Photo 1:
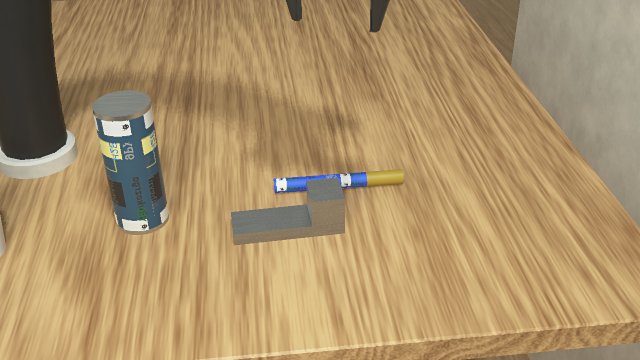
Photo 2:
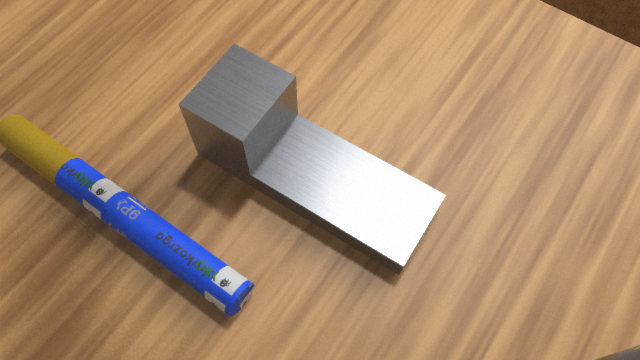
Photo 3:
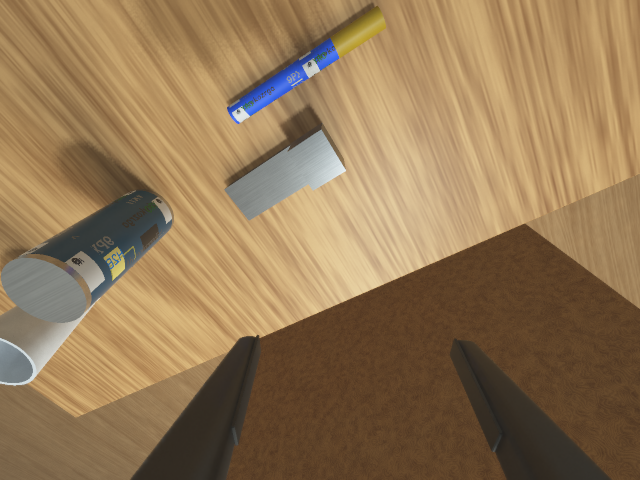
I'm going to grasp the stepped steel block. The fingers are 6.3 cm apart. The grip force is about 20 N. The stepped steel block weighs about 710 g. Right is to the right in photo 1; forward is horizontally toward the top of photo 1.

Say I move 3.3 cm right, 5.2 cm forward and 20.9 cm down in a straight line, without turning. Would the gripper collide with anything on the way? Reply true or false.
false
